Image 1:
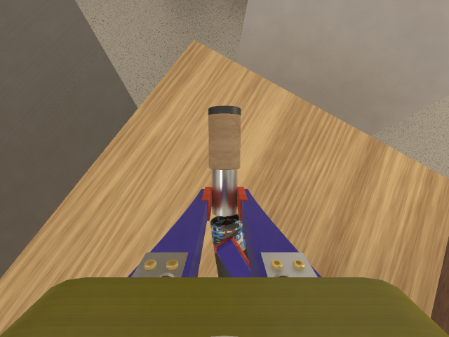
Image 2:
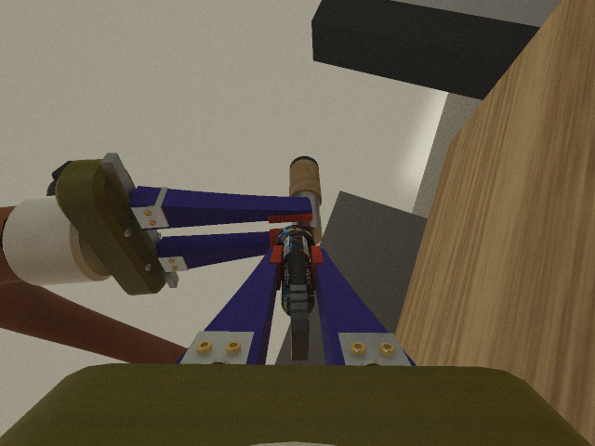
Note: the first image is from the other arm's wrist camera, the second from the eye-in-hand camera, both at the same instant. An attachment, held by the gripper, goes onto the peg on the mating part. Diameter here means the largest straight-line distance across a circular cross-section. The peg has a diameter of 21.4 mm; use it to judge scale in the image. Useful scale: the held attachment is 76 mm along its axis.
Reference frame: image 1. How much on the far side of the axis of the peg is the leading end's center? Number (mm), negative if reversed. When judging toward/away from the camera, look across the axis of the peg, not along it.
-8
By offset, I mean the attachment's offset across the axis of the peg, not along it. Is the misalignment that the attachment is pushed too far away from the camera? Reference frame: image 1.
No
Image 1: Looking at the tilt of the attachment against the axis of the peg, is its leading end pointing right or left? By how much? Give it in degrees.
9° left
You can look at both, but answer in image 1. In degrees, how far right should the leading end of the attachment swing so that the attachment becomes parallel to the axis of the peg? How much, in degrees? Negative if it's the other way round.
9
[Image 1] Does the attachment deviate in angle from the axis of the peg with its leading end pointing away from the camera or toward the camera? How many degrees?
2° toward
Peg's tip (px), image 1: [224, 212]
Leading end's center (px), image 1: [225, 219]
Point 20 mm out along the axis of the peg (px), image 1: [224, 234]
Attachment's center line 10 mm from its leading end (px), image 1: [227, 230]
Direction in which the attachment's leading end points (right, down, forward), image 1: [-0.16, -0.98, -0.14]
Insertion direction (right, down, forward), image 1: [0.00, -0.99, -0.11]
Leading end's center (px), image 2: [295, 239]
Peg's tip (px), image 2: [306, 237]
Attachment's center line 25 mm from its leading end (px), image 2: [296, 266]
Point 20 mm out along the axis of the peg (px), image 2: [307, 260]
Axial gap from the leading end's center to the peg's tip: 3 mm
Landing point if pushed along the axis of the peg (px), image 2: [295, 236]
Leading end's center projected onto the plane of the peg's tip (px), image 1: [225, 215]
